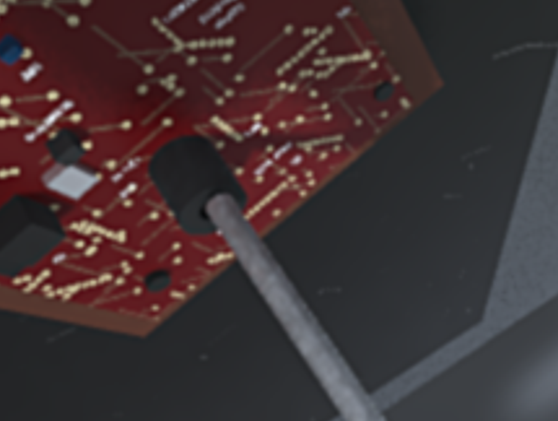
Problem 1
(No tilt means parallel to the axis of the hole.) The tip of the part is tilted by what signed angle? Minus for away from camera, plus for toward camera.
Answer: +2.6°
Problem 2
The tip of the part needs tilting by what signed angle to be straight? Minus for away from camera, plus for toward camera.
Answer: -2.6°
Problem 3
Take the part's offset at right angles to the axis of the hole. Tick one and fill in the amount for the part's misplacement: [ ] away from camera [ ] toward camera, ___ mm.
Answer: Toward camera, 5.8 mm
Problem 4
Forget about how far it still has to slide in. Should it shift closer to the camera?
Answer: No
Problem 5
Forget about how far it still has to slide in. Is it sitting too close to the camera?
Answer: Yes
